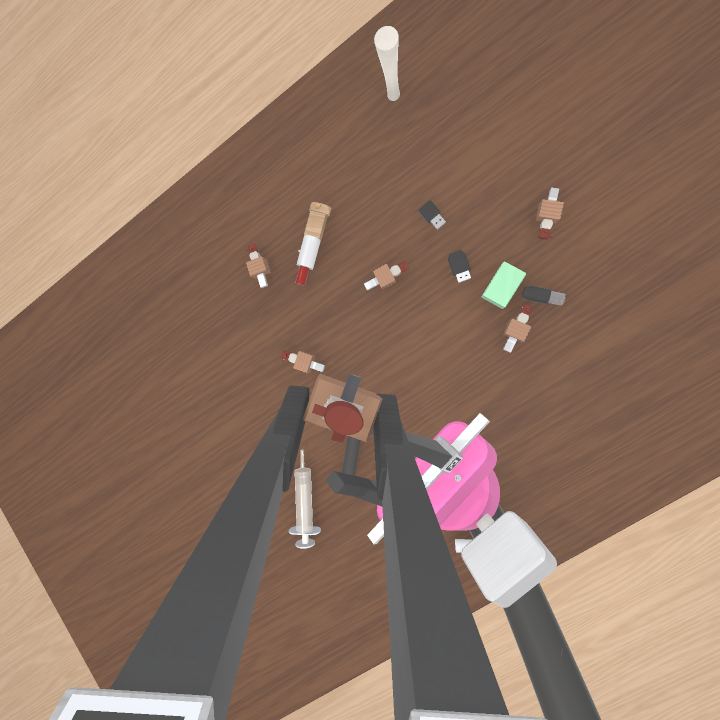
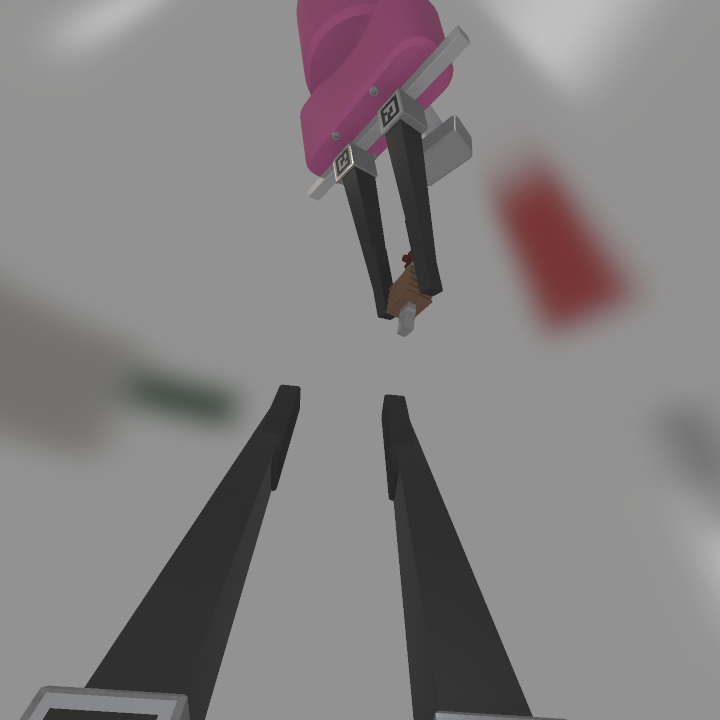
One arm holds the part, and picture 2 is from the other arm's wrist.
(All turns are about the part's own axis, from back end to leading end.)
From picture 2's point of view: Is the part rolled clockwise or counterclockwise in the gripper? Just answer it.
Counterclockwise
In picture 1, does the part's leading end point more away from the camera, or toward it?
Away
